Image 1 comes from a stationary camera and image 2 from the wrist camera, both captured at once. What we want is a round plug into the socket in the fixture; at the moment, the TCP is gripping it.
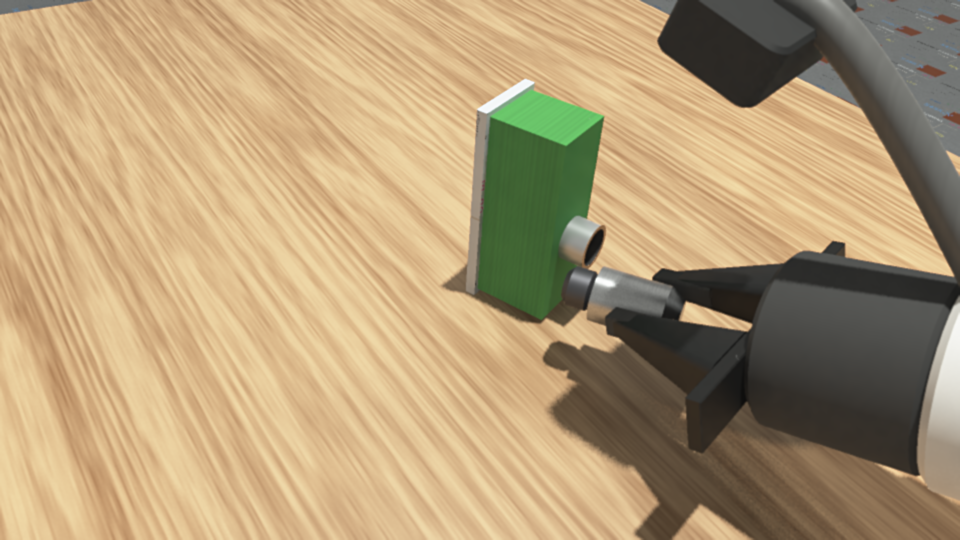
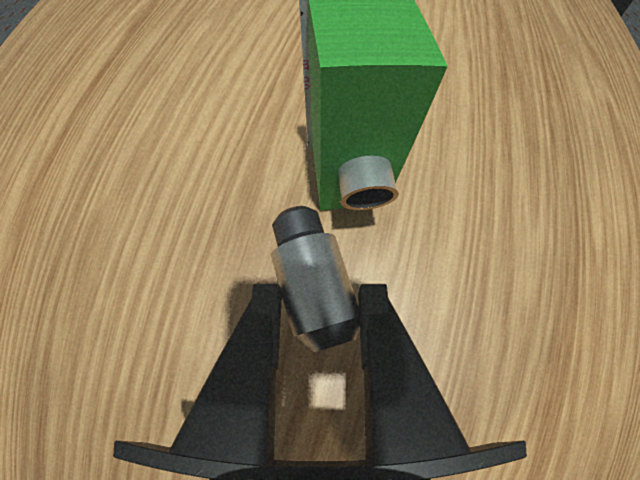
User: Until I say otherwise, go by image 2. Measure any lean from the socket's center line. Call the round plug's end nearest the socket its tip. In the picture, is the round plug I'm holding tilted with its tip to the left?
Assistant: Yes
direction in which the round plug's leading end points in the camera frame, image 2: [-0.29, -0.91, 0.28]
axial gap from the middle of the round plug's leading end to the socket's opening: 2.4 mm
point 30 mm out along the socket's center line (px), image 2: (382, 274)
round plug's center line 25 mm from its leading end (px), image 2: (311, 275)
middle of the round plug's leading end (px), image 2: (293, 213)
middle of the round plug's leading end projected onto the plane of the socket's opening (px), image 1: (561, 281)
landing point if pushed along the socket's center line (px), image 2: (292, 207)
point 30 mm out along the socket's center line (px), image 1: (652, 272)
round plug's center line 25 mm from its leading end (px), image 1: (620, 300)
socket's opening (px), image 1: (594, 247)
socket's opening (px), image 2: (369, 198)
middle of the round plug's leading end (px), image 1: (566, 283)
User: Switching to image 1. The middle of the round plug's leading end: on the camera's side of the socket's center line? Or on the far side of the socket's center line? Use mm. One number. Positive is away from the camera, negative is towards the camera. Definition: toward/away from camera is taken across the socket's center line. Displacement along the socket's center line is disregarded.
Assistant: -22.1
